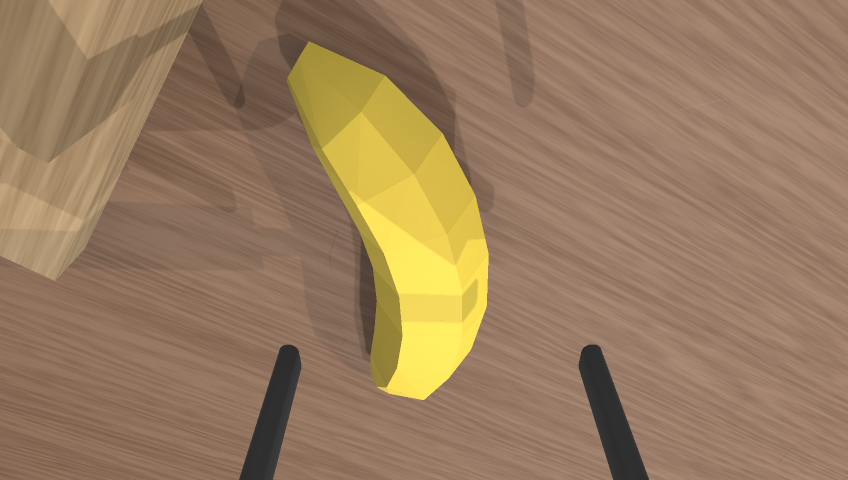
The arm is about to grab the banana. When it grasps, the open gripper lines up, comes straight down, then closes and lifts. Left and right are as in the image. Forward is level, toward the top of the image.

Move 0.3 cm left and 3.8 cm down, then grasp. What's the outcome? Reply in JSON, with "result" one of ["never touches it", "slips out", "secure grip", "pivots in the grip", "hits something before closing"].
{"result": "secure grip"}

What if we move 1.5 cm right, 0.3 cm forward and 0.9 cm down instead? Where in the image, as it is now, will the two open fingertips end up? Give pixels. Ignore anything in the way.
(364, 319) and (630, 319)

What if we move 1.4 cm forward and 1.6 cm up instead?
(278, 363) and (606, 363)

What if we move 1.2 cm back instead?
(306, 386) and (571, 386)

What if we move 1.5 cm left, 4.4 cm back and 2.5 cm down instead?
(288, 391) and (496, 391)

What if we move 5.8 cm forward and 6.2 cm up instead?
(99, 397) and (829, 397)
